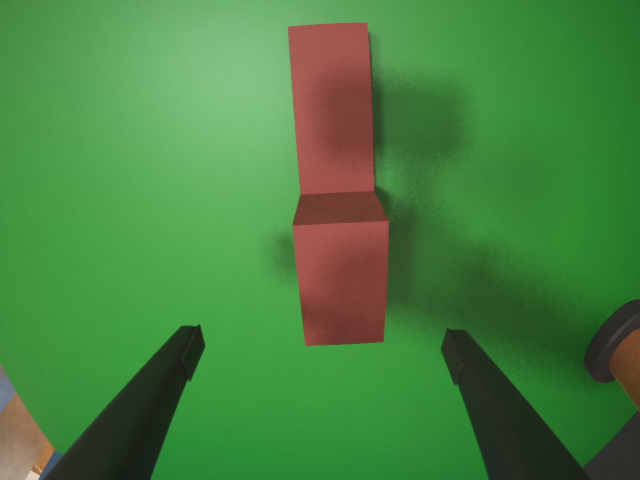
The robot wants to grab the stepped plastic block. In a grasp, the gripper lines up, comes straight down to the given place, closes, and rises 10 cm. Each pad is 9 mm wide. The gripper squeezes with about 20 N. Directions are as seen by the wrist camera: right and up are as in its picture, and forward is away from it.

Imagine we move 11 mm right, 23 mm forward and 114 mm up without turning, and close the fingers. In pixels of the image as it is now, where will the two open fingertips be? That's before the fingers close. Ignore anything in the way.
(260, 33) and (435, 39)

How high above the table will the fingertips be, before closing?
28 mm

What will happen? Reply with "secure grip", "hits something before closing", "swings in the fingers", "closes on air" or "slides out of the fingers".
closes on air

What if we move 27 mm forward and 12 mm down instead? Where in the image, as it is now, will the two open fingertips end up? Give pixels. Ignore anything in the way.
(228, 346) and (416, 349)
